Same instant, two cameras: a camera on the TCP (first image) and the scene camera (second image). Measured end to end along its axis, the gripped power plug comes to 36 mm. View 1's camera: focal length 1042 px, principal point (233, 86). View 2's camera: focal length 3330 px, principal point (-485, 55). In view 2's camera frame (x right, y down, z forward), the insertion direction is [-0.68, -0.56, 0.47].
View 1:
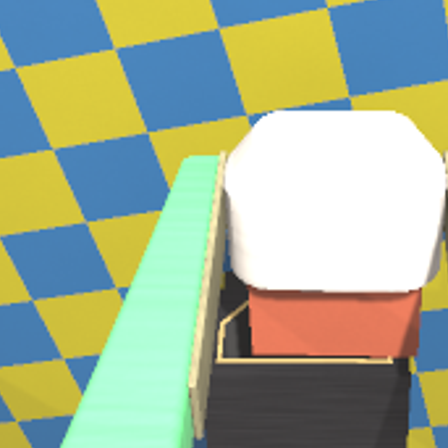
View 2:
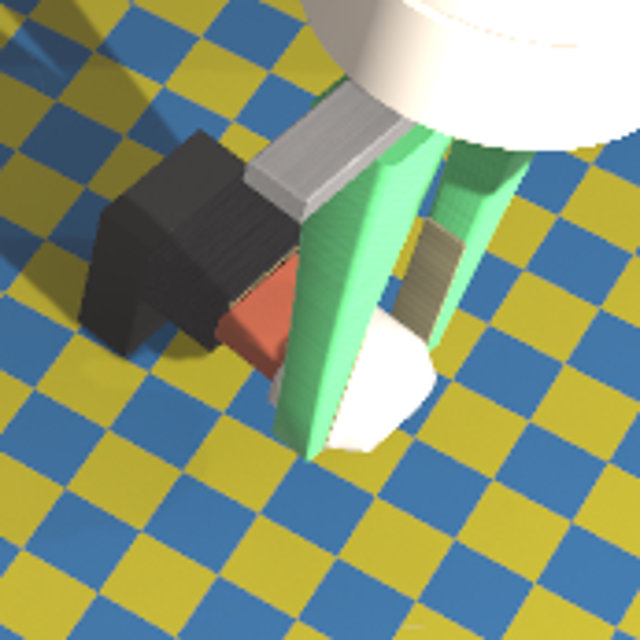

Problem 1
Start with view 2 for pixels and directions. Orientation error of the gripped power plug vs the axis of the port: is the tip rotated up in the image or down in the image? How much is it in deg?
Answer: 0 deg
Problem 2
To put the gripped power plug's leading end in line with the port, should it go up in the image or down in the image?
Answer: up
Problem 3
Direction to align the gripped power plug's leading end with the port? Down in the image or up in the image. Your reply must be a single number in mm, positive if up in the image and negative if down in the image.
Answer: +3.7
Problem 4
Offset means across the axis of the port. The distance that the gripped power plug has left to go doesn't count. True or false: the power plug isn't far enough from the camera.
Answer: True
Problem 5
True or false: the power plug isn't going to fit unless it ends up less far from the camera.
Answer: False
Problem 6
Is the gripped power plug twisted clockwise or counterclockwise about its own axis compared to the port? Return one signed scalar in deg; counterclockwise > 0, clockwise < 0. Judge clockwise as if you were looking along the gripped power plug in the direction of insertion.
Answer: -1
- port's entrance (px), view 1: (304, 330)
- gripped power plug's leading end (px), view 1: (334, 329)
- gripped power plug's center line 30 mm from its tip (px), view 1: (334, 169)
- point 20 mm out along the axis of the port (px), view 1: (300, 229)
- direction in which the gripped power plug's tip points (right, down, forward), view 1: [0.06, 0.82, 0.57]
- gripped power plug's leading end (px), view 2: (253, 299)
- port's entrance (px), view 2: (267, 286)
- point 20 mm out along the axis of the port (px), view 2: (349, 348)
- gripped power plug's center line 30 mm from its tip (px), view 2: (377, 395)
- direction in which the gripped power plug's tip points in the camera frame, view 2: [-0.68, -0.57, 0.46]
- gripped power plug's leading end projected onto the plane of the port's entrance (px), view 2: (252, 299)
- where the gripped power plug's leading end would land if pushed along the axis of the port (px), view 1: (334, 330)
